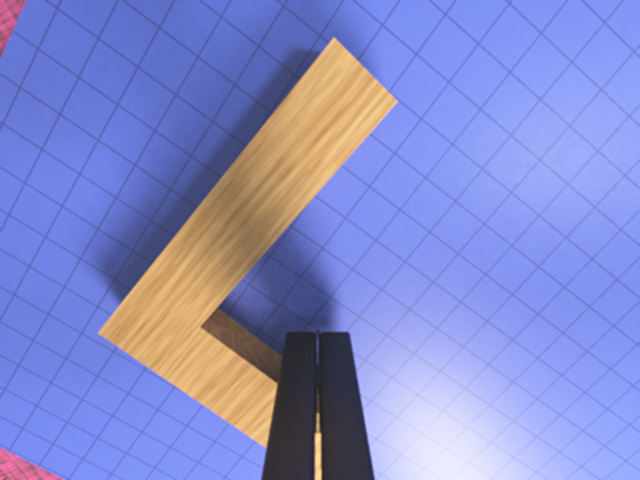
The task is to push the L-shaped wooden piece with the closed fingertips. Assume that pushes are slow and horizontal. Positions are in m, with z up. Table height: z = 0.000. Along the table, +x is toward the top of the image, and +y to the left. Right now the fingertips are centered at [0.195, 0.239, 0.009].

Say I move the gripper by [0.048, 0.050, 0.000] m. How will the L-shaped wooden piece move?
It slides along with almost no turn.

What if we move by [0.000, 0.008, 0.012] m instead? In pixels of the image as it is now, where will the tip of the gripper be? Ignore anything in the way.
[298, 369]

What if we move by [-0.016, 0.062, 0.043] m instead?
[124, 474]
